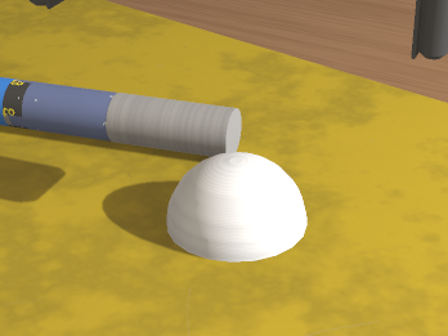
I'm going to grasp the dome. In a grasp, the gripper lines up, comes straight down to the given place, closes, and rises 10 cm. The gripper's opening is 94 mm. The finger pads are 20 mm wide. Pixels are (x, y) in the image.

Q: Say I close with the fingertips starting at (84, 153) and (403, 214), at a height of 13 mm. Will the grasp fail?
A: Yes
